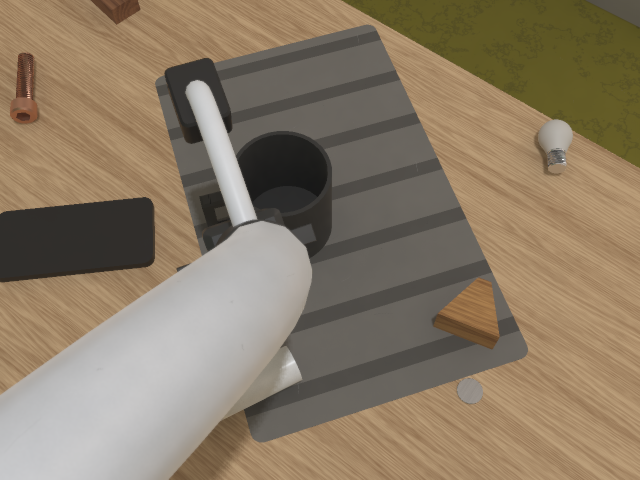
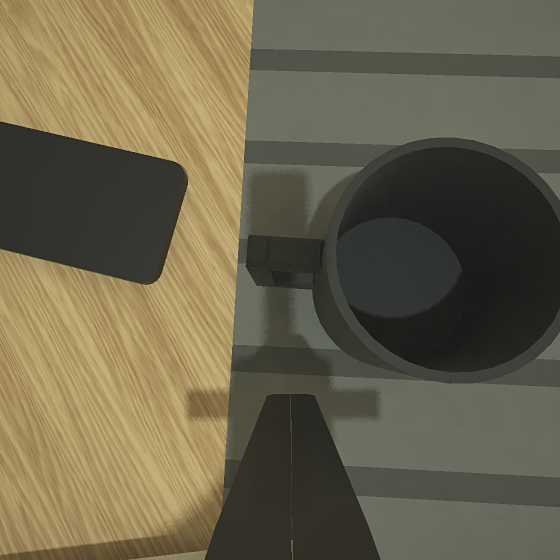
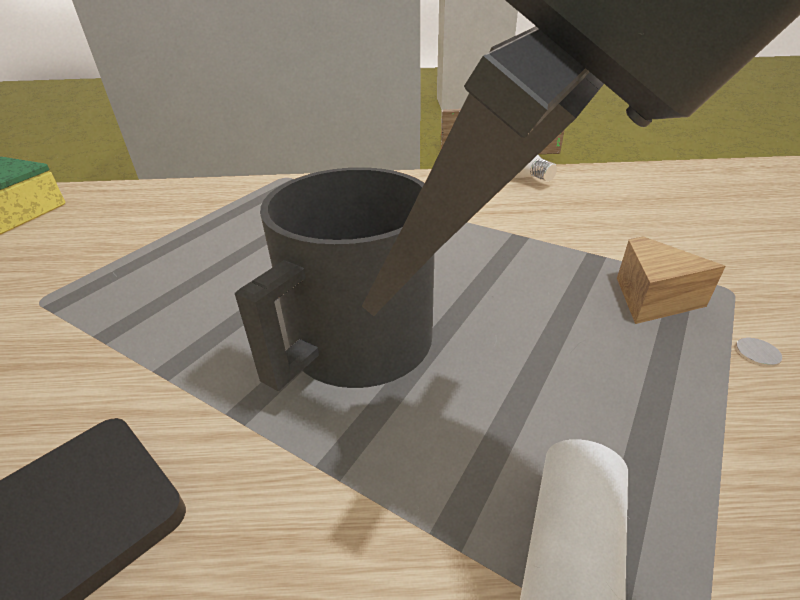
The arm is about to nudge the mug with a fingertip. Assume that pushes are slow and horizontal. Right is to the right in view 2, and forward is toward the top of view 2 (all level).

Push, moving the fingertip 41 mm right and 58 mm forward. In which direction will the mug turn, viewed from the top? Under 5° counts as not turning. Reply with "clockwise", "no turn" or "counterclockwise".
clockwise

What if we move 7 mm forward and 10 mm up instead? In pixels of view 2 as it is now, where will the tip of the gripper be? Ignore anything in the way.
[290, 380]

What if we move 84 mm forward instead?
[289, 160]
